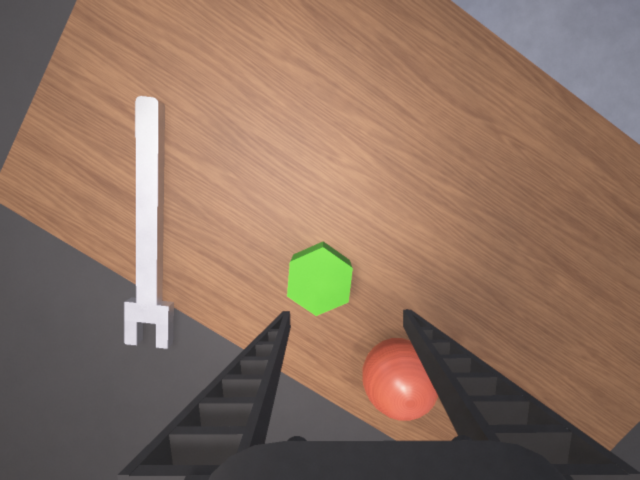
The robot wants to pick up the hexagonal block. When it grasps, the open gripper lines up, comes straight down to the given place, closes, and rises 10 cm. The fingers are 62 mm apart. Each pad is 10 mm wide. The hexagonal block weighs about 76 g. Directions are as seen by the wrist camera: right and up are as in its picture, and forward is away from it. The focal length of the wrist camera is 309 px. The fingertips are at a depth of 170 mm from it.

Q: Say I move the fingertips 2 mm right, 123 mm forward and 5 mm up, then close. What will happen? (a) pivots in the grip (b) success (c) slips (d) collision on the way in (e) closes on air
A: d

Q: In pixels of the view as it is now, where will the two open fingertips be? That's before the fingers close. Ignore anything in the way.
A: (304, 281) and (370, 280)

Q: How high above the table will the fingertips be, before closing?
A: 19 mm

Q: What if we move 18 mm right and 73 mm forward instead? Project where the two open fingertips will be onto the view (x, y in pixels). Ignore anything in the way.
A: (322, 295) and (401, 294)

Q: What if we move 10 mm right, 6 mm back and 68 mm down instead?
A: (308, 449) and (426, 449)
